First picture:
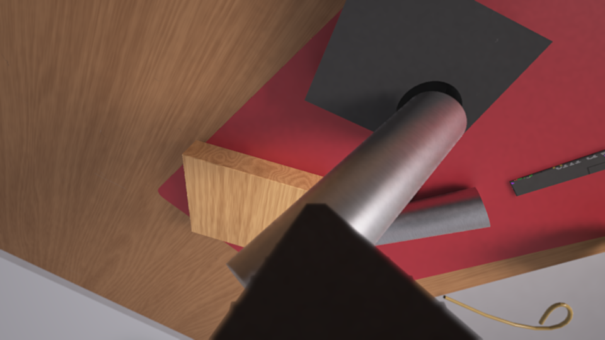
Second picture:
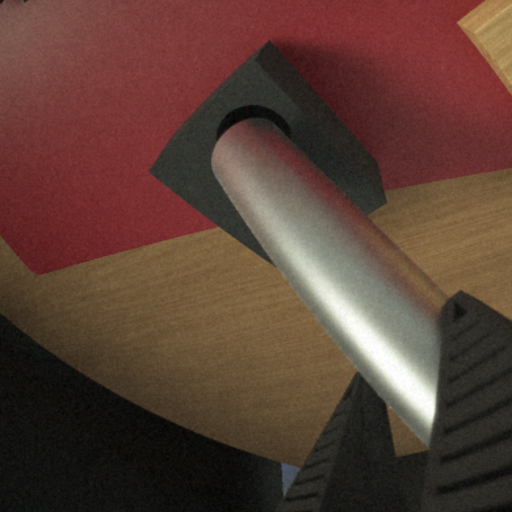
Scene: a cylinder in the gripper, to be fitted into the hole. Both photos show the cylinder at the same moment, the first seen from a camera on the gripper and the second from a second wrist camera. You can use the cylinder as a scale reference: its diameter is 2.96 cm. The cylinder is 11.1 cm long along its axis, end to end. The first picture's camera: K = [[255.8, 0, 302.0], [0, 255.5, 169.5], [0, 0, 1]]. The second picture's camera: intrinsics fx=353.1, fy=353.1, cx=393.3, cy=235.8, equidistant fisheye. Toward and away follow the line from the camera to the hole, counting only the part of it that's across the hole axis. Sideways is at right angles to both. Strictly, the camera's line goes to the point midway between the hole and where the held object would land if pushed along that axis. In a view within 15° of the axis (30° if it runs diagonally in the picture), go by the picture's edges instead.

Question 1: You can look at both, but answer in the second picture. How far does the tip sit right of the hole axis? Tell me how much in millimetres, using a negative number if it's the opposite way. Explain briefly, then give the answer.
Tip at [248, 153], hole at [254, 141]
Gap along the axis ≈ 9.9 mm
Pushed straight in, it lands at [252, 140]
Its miss has a component of 1.7 px left
Scale that way ≈ 2.46 px/mm
Offset = 1.7 / 2.46 = 0.7 mm
Answer: -0.7
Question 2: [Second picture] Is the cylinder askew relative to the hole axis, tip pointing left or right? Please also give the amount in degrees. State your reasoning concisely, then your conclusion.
Tip at [248, 153]
50 mm back along its center line: [321, 242]
If it were straight, that would be at [219, 252]
The difference has a component of 98.4 px right
At about 3.54 px/mm, that's 98.4 / 3.54 = 27.8 mm
Its back end leans asin(27.8 / 50) = 34° that way, so its tip points left
Answer: Left, 34 deg
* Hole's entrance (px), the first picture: [427, 111]
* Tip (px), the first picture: [433, 120]
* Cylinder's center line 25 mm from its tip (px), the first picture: [407, 146]
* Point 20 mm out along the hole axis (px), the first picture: [435, 130]
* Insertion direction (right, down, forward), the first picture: [0.19, -0.61, 0.77]
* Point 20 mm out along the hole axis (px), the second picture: [244, 169]
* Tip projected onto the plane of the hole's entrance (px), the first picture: [429, 111]
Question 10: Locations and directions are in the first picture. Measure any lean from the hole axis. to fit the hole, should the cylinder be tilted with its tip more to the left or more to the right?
left
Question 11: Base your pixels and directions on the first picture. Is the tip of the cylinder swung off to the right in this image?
Yes.
